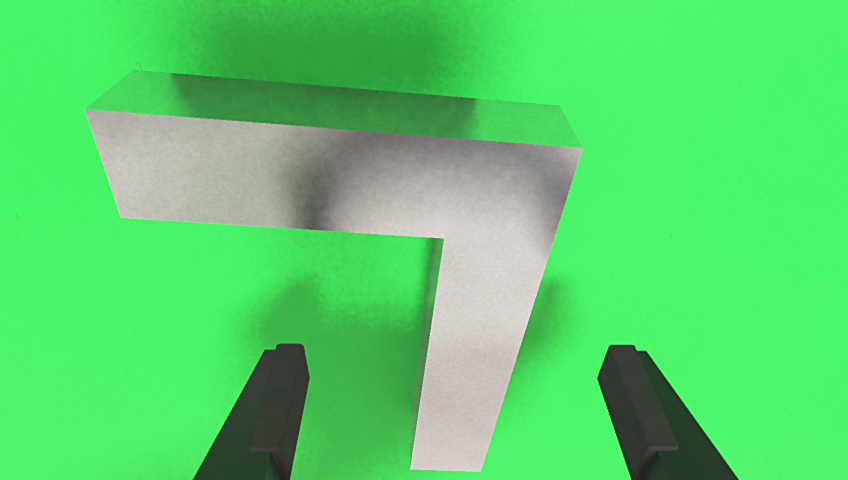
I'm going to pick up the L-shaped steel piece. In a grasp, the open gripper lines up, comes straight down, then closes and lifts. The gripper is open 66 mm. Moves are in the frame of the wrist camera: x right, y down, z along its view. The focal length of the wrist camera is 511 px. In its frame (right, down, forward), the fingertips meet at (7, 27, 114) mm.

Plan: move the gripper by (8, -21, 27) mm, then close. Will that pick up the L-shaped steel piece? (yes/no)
yes
